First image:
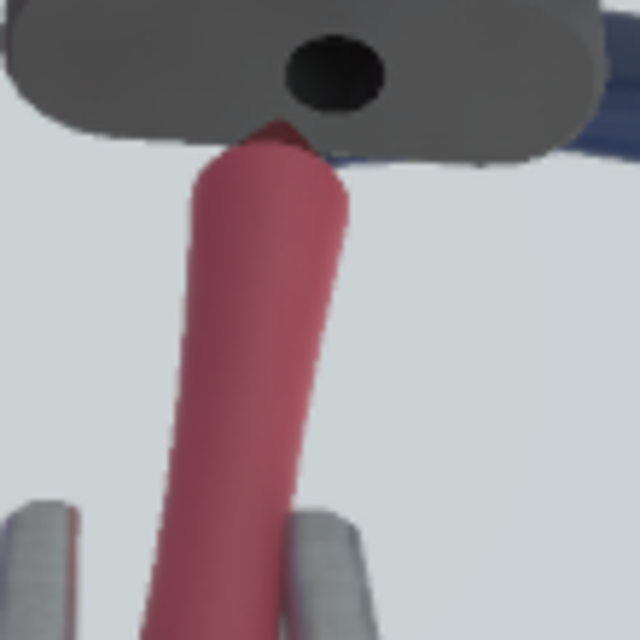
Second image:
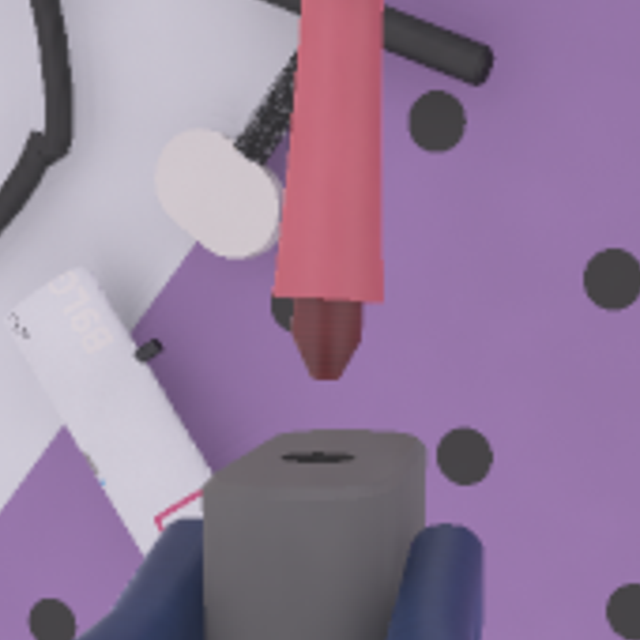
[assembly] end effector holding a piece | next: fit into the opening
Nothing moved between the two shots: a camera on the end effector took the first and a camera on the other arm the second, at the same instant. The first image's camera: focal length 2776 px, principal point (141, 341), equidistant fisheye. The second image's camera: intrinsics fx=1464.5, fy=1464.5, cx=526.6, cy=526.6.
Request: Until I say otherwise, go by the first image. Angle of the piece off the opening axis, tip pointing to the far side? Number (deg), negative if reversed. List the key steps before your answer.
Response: Tip at (280, 136)
30 mm back along its center line: (230, 489)
If it were straight, that would be at (264, 509)
The difference has a component of 17.6 px to the near side
At about 13.02 px/mm, that's 17.6 / 13.02 = 1.4 mm
Its tail end leans asin(1.4 / 30) = 3° that way, so its tip points to the far side
Answer: +3

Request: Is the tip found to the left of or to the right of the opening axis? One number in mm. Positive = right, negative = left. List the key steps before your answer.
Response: Tip at (280, 136), opening at (334, 75)
Gap along the axis ≈ 6.2 mm
Pushed straight in, it lands at (282, 70)
Its miss has a component of 52.4 px left
Scale that way ≈ 16.3 px/mm
Offset = 52.4 / 16.3 = 3.2 mm
Answer: -3.2

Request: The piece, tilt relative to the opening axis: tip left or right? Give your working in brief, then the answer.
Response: Tip at (280, 136)
30 mm back along its center line: (230, 489)
If it were straight, that would be at (264, 509)
The difference has a component of 35.0 px left
At about 19.33 px/mm, that's 35.0 / 19.33 = 1.8 mm
Its tail end leans asin(1.8 / 30) = 3° that way, so its tip points right
Answer: Right

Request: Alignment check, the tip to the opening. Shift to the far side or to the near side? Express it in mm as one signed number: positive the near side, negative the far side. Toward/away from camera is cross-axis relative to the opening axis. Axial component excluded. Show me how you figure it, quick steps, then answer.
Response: The first image: tip at (280, 136), opening at (334, 75)
The second image: tip at (325, 379), opening at (318, 457)
Let g be the gap along the axis, d the offset away from the first image's camera, and s the offset to the right in the first image
s ≈ -3.2 mm
In the first image it looks 3.7 mm out along the axis: 0.63 g + 0.78 d + 0.01 s = 3.7
In the second image it looks 6.6 mm out along the axis: 0.99 g + 0.01 d - 0.14 s = 6.6
Solving: g = 6.2 mm, d = -0.2 mm
Answer: -0.2
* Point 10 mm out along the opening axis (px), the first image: (333, 182)
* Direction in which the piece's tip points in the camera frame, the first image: [0.12, -0.66, 0.74]
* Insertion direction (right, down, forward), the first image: [0.06, -0.70, 0.71]
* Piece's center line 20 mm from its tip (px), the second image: (336, 138)
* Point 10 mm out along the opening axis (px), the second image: (317, 336)
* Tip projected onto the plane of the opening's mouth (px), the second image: (325, 452)

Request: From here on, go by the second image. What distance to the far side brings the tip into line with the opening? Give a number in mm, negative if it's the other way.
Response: -3.2

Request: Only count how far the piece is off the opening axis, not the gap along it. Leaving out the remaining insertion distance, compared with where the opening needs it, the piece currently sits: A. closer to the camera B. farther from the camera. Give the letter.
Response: B
